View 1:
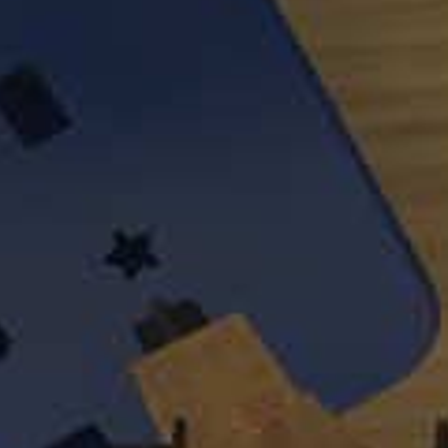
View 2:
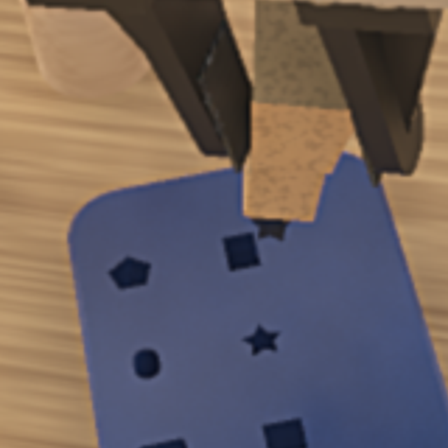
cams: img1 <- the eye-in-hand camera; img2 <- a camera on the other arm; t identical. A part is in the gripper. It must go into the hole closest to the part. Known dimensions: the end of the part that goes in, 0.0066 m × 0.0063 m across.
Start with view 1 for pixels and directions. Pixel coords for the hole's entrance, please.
(131, 254)

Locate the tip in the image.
(165, 321)

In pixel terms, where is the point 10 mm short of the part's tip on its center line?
(201, 378)

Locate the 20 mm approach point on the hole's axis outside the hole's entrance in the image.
(143, 342)

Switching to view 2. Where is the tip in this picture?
(270, 226)

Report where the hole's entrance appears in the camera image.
(262, 340)

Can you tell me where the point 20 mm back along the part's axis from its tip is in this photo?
(286, 152)

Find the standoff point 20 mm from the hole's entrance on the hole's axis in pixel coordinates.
(250, 262)

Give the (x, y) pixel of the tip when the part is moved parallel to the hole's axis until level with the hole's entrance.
(282, 322)

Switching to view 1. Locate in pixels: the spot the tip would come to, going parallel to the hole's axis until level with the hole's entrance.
(148, 215)

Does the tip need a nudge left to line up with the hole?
Yes

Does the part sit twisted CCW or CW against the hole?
It sits twisted 11° CW.

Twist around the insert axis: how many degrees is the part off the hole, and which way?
11°, clockwise

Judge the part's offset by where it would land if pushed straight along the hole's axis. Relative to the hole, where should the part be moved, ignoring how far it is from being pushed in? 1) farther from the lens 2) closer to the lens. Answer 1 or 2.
1

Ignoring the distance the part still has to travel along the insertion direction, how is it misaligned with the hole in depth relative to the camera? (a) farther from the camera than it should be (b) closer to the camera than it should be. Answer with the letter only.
b

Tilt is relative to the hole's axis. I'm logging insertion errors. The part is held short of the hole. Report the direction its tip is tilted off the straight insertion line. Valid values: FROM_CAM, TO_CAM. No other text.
TO_CAM

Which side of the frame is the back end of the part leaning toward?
Right

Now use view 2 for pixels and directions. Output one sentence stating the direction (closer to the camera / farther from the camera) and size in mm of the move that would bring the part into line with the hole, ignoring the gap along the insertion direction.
Move it 3.3 mm closer to the camera.

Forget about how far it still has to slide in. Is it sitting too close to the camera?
No
